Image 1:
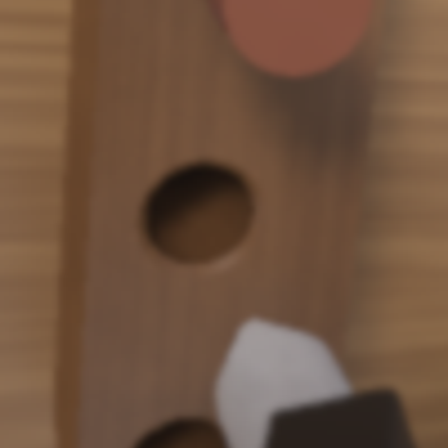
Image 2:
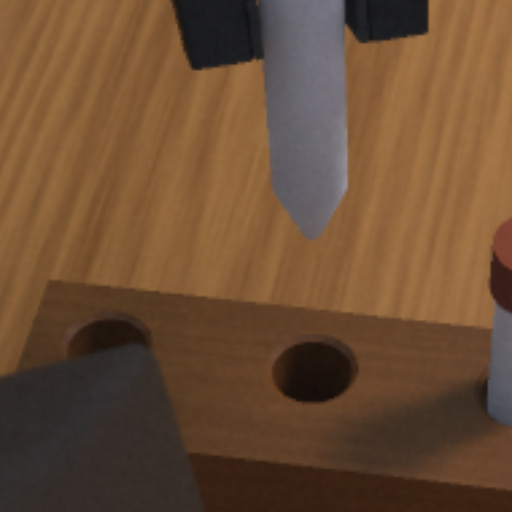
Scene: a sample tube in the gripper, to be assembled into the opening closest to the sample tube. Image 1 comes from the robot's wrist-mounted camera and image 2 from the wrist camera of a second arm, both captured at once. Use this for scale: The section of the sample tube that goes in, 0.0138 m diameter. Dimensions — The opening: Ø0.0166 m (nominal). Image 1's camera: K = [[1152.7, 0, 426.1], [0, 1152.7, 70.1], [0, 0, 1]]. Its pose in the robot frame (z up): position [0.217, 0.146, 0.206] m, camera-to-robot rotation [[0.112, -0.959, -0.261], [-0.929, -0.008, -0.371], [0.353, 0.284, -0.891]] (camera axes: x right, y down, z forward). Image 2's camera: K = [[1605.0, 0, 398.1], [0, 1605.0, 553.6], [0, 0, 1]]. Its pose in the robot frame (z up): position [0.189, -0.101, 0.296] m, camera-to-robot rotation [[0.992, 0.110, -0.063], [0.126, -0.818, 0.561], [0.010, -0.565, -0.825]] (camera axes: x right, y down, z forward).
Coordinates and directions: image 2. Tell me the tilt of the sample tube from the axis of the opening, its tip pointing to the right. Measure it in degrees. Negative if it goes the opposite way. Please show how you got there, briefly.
Tip at (312, 232)
30 mm back along its center line: (306, 104)
If it were straight, that would be at (306, 104)
The difference has a component of 0.0 px to the right
At about 5.86 px/mm, that's 0.0 / 5.86 = 0.0 mm
Its tail end leans asin(0.0 / 30) = 0° that way
Final answer: 0
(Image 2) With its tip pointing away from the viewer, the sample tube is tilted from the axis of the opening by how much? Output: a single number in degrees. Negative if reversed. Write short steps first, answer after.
If it were straight, the sample tube would be seen about 46° from end-on
It's seen about 46° from end-on
Its tail end leans 46 - 46 = 0°
Final answer: 0
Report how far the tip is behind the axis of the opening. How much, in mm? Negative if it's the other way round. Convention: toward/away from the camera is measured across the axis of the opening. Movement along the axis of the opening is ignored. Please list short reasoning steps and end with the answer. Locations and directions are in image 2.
Image 2: tip at (312, 232), opening at (311, 368)
Image 1: tip at (253, 333), opening at (201, 218)
Let g be the gap along the axis, d the offset away from image 2's camera, and s the offset to the right in image 2
s ≈ 1.3 mm
In image 2 it looks 25.0 mm out along the axis: 0.66 g + 0.75 d = 25.0
In image 1 it looks 0.0 mm across the axis (right is positive): -0.97 d + 0.24 s = 0.0
Solving: g = 37.5 mm, d = 0.3 mm
Final answer: 0.3
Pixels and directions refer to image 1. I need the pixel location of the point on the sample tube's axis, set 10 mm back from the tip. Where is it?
(272, 376)
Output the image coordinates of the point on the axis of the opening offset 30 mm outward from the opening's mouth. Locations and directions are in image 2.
(306, 264)
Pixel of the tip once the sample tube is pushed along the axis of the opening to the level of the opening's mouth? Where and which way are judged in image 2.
(318, 366)
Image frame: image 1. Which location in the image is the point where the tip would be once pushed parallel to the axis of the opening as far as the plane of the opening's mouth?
(198, 211)
